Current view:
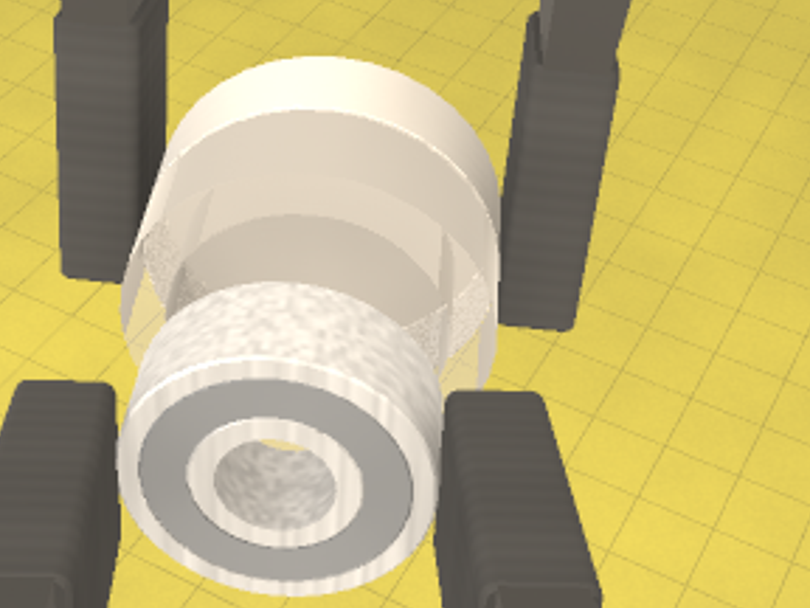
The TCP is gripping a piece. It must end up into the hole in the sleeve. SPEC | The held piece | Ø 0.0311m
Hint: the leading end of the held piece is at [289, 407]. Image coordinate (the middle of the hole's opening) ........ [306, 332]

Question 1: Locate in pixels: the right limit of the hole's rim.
[447, 357]

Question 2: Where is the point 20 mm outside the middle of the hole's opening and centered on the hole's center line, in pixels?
[284, 459]

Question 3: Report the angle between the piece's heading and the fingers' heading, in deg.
13

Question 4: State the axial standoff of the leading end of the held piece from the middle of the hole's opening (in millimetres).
15.6

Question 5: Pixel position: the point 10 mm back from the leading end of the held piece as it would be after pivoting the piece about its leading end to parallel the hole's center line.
[277, 477]

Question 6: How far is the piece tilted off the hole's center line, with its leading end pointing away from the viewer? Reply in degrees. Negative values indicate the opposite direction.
+2

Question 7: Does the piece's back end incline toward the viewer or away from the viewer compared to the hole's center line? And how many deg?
2 degrees toward

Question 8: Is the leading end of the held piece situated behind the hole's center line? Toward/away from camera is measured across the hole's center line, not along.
no

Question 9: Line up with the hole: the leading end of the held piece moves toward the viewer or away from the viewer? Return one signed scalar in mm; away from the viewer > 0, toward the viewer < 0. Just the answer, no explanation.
+3.0
